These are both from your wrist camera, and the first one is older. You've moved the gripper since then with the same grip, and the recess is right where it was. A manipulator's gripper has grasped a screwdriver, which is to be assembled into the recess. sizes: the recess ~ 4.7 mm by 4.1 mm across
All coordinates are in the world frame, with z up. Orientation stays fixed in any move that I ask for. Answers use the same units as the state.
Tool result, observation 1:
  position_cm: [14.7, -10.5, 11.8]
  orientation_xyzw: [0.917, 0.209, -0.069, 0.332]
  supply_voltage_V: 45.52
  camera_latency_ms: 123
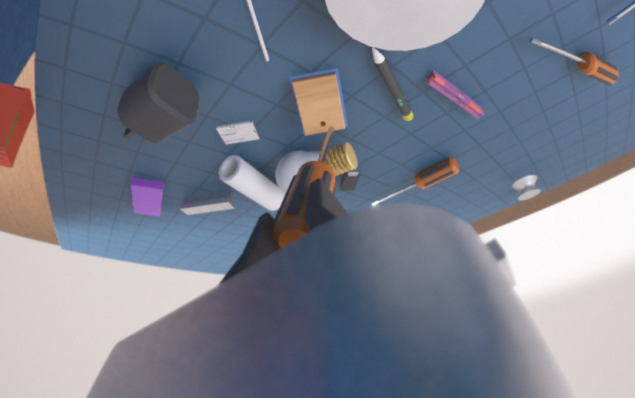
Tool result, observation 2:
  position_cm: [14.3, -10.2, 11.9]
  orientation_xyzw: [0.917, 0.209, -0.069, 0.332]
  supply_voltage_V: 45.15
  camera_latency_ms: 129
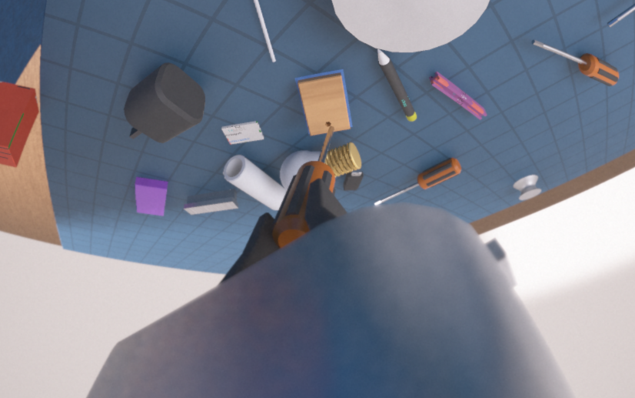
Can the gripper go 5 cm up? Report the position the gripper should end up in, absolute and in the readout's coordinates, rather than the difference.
[14.3, -10.2, 16.9]
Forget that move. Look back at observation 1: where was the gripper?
[14.7, -10.5, 11.8]
